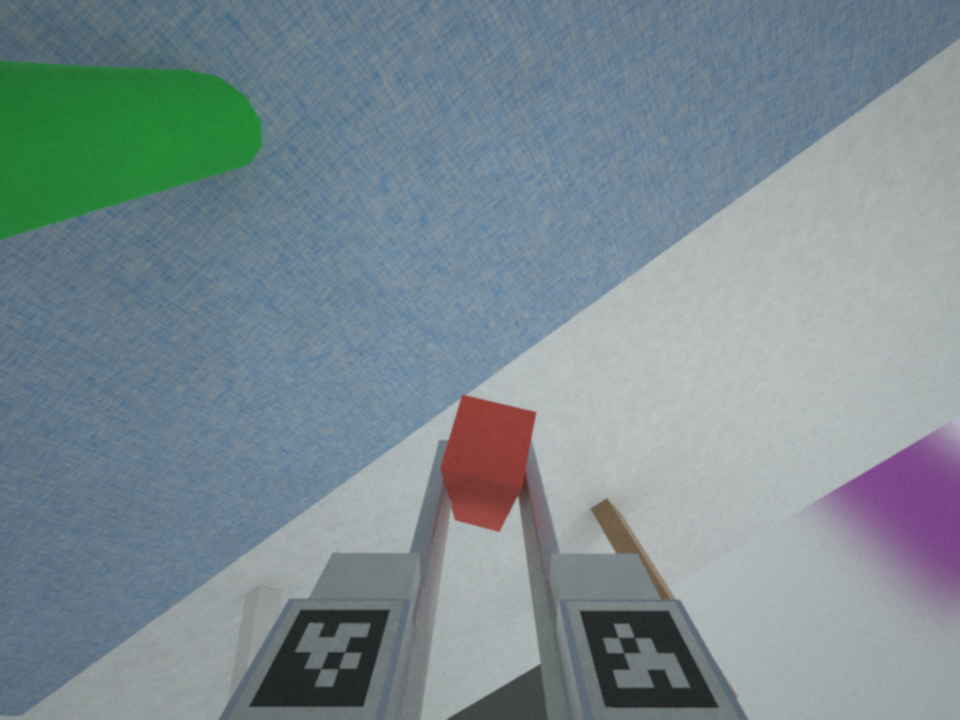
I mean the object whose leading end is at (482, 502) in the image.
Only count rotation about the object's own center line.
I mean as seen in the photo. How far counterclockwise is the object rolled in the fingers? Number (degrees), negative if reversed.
-13

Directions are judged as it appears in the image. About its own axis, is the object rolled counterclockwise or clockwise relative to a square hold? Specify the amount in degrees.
13° clockwise
